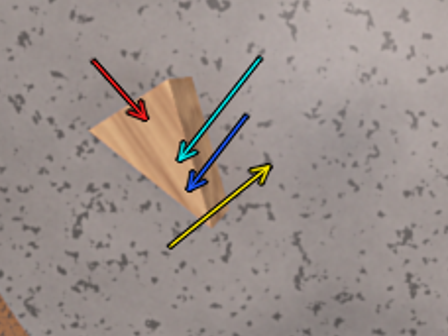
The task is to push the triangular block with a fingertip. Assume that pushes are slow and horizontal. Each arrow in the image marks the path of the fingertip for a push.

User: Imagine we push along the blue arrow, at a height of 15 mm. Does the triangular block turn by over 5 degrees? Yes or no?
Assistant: Yes
